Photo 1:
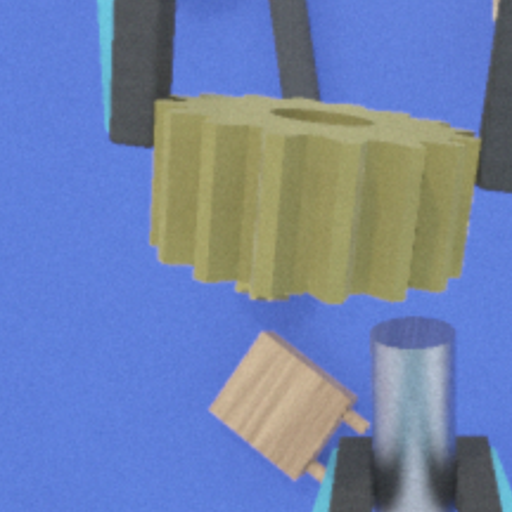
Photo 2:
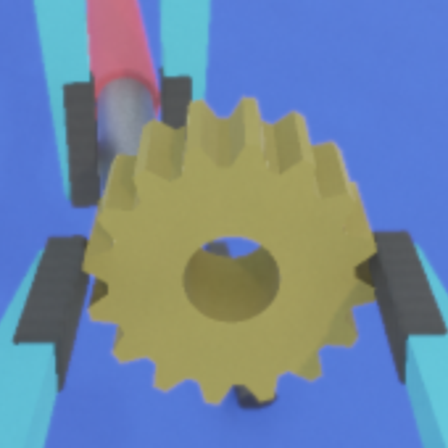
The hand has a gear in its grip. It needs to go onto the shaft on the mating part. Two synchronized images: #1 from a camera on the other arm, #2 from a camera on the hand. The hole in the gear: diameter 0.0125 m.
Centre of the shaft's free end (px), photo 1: [413, 332]
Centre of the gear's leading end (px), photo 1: [309, 251]
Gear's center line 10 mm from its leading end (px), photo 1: [317, 172]
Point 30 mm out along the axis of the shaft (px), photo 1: [411, 103]
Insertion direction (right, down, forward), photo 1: [0.01, 0.95, 0.30]
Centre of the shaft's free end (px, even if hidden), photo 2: [138, 211]
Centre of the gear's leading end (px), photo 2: [230, 218]
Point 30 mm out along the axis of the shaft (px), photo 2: [150, 313]
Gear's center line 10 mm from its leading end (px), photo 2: [231, 253]
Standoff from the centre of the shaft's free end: 12 mm
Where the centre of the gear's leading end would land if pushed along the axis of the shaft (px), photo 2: [218, 184]
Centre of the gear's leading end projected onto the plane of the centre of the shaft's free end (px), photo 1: [313, 343]
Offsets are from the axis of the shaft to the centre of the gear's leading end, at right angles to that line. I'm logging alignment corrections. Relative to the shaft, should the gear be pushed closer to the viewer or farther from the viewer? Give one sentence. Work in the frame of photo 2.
It should be pushed farther from the viewer.
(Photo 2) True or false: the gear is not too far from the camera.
True
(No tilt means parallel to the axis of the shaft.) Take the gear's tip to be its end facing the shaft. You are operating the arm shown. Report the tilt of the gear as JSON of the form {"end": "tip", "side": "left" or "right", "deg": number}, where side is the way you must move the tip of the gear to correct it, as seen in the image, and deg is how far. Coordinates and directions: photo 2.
{"end": "tip", "side": "left", "deg": 8}
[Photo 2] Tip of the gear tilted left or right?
Right
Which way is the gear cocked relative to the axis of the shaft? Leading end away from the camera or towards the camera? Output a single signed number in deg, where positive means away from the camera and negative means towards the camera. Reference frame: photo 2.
0
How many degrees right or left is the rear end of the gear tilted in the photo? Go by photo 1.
8° right.
